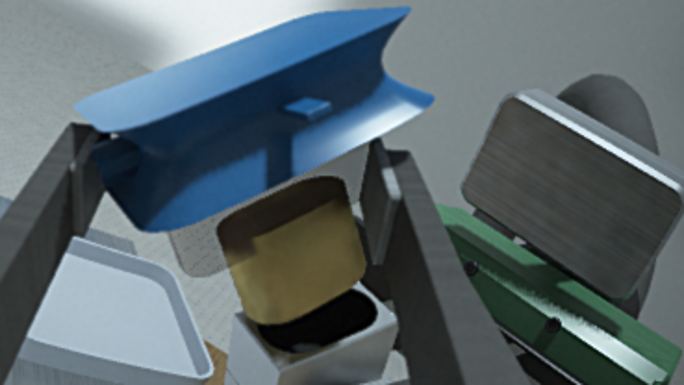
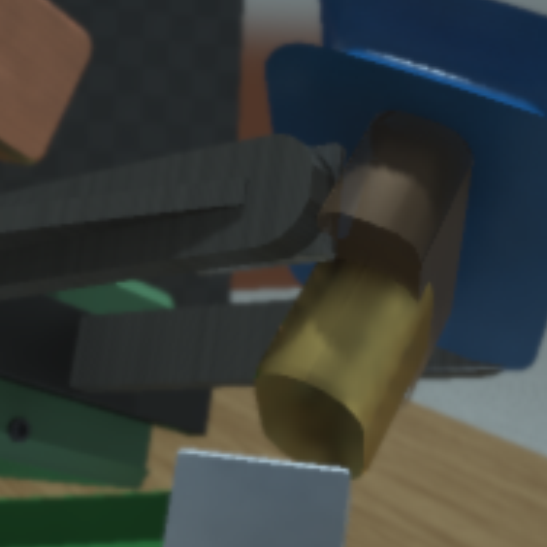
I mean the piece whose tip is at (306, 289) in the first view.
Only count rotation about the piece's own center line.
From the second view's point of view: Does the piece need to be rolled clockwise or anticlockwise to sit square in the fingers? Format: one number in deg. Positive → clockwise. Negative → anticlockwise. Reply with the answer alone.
-25.9
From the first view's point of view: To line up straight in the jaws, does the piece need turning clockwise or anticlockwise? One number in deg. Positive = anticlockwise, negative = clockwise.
-25.9
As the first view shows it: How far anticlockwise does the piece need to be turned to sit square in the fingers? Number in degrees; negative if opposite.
-25.9
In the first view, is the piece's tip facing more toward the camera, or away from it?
Away
